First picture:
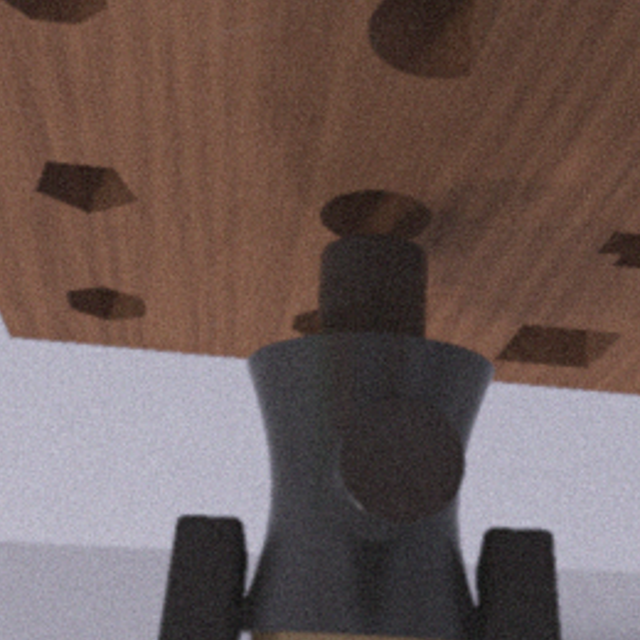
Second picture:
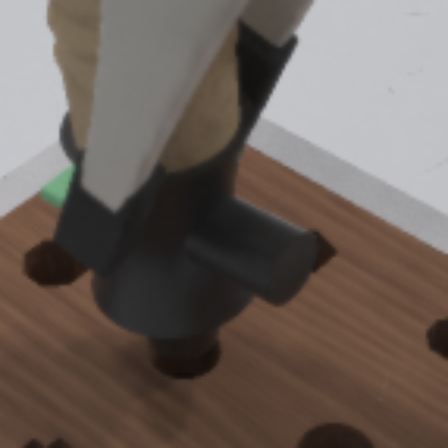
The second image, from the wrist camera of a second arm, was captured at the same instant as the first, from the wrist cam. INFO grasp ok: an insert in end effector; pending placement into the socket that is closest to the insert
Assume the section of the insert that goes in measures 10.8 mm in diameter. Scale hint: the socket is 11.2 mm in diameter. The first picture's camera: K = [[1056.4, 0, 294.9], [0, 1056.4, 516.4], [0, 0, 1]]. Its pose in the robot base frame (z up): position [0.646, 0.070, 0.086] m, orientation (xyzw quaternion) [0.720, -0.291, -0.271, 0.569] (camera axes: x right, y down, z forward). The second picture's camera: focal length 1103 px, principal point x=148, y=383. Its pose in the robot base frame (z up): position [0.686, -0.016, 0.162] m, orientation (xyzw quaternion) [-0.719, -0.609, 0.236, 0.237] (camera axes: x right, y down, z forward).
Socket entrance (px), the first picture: x=375, y=218
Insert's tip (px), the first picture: x=374, y=254
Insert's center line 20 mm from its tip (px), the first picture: x=366, y=452
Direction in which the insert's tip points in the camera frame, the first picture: [0.05, -0.99, 0.14]
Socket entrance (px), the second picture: x=184, y=350
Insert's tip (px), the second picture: x=183, y=333
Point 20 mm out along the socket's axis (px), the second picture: x=181, y=256
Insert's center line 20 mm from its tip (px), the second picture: x=170, y=232
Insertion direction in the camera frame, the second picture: [0.05, 0.63, 0.78]
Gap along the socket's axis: 3.9 mm
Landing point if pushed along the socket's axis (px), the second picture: x=184, y=350
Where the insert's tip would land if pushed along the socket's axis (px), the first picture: x=375, y=218

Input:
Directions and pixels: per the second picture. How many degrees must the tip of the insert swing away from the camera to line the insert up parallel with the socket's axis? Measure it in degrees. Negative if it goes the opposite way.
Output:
2

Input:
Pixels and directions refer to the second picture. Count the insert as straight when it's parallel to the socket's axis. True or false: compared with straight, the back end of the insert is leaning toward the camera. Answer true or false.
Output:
false

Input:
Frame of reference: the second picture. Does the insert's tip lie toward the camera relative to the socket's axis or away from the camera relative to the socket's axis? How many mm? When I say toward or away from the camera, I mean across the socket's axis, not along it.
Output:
0.0 mm

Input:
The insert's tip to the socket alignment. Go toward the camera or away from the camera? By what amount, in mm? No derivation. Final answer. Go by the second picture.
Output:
0.0 mm

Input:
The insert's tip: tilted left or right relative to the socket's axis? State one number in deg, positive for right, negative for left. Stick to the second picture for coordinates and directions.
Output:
4

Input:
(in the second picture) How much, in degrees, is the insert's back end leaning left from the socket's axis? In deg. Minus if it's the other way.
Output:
4
